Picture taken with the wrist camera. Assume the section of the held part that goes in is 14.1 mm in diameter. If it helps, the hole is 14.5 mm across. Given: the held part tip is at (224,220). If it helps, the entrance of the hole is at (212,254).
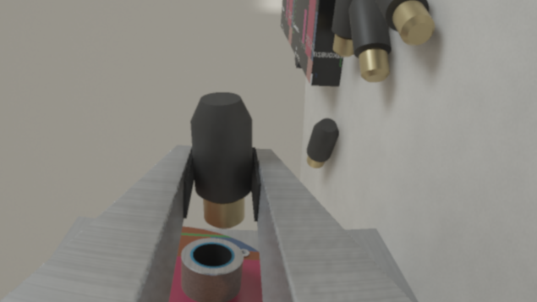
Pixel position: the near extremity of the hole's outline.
(211,266)
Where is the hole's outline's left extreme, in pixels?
(192,253)
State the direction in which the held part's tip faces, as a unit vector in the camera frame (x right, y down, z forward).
[0.04, 0.96, 0.26]
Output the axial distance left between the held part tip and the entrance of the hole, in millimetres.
16 mm
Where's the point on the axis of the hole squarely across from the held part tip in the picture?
(213,219)
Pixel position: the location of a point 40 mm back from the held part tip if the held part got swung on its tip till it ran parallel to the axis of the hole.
(230,110)
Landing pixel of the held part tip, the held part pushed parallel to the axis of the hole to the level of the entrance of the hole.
(222,255)
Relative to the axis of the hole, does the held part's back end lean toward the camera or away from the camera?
Toward
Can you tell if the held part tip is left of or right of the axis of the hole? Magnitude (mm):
Right, 4 mm
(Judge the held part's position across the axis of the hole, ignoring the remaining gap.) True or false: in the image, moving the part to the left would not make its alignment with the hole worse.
True
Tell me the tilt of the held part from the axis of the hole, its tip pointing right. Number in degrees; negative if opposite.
4
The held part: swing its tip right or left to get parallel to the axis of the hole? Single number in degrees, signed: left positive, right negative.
4
